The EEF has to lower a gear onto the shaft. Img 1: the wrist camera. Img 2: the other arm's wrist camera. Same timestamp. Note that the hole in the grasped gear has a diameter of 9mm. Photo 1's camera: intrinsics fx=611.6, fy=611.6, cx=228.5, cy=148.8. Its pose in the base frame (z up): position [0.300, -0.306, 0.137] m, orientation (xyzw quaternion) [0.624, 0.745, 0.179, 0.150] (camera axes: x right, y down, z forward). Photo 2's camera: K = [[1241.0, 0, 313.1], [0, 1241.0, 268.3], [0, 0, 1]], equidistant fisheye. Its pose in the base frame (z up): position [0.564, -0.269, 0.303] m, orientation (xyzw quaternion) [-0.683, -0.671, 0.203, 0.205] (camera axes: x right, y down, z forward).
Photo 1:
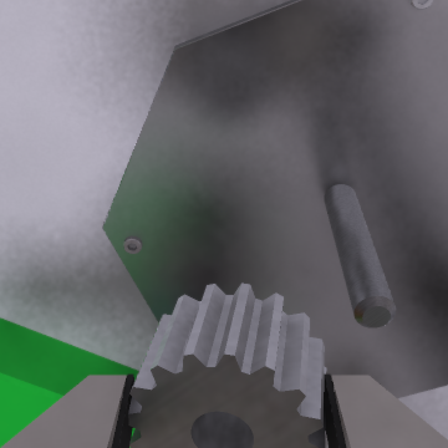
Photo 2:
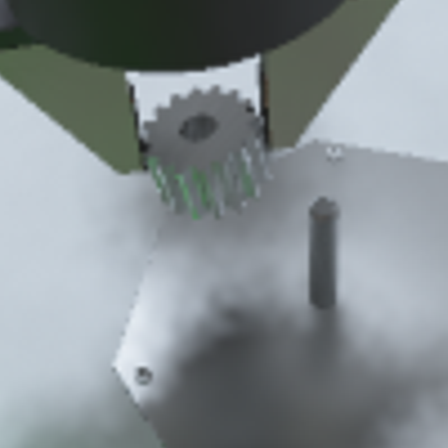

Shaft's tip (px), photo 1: (376, 317)
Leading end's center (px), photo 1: (238, 356)
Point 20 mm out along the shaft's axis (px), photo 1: (403, 403)
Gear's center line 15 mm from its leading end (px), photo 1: (224, 426)
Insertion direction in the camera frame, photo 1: [0.00, -0.46, 0.89]
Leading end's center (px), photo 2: (214, 174)
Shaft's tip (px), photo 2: (323, 206)
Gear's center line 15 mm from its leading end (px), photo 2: (200, 133)
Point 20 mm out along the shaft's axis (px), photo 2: (324, 157)
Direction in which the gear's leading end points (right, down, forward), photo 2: [0.17, 0.60, 0.78]
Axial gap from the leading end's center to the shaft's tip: 14 mm
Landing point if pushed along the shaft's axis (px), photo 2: (218, 209)
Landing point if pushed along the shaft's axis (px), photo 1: (237, 298)

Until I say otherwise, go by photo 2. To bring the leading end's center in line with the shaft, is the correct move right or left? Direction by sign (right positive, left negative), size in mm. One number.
27

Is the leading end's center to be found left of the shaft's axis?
Yes

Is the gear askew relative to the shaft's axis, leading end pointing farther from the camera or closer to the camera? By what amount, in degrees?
Closer, 4°

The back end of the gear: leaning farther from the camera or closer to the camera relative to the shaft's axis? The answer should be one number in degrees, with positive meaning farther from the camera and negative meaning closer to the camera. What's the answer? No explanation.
4

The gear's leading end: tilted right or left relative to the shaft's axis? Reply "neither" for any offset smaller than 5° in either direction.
Right

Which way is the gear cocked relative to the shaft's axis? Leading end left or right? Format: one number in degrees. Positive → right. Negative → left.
10
